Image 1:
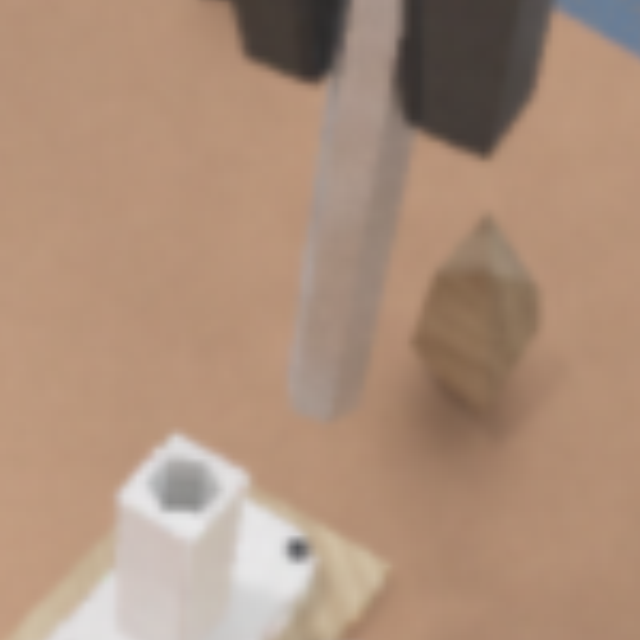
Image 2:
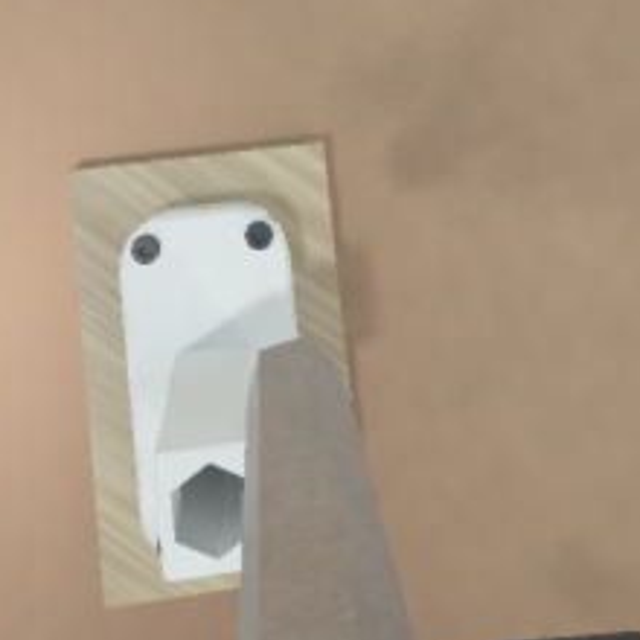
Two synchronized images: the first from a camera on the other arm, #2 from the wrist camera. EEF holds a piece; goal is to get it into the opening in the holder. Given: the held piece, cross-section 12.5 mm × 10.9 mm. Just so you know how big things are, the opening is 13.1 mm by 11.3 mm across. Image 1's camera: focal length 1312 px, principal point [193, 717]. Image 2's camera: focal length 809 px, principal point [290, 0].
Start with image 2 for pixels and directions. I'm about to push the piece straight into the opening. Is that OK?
Not yet. Turn the piece 20° anticlockwise, as seen from its rear end. Move the piece 11.5 mm to the left and 20.7 mm further from the camera. Then guide it straight in.
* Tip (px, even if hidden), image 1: [322, 398]
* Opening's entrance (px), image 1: [183, 485]
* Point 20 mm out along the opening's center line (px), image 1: [191, 399]
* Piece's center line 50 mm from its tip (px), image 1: [370, 117]
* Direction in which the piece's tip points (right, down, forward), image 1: [-0.04, 0.51, 0.86]
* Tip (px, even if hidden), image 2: [294, 382]
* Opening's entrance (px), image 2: [213, 511]
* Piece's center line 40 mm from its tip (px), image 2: [317, 586]
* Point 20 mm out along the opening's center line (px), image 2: [209, 607]
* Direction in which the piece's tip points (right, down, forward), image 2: [-0.04, 0.08, 1.00]
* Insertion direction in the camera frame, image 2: [-0.07, 0.08, 0.99]
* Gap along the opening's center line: 11.7 mm
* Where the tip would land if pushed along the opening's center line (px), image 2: [287, 350]
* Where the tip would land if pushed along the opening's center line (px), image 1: [312, 447]

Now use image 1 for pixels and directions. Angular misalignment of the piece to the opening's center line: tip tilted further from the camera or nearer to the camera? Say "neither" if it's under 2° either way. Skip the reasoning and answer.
neither
